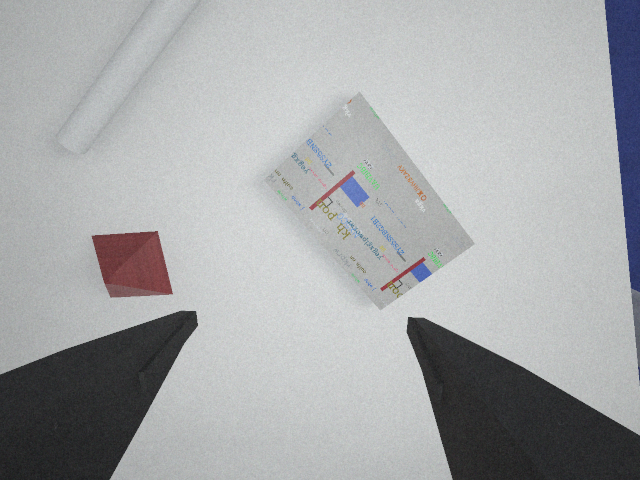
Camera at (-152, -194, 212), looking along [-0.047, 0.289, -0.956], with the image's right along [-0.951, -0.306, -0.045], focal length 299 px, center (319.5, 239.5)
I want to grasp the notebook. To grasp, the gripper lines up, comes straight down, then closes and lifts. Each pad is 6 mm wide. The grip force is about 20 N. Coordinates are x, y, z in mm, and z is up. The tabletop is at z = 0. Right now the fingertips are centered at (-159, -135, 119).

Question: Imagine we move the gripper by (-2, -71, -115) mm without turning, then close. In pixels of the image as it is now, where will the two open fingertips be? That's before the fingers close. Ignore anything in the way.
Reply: (297, 134) and (411, 135)

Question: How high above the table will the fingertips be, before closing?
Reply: 5 mm

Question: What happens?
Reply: It slips out as the fingers close.
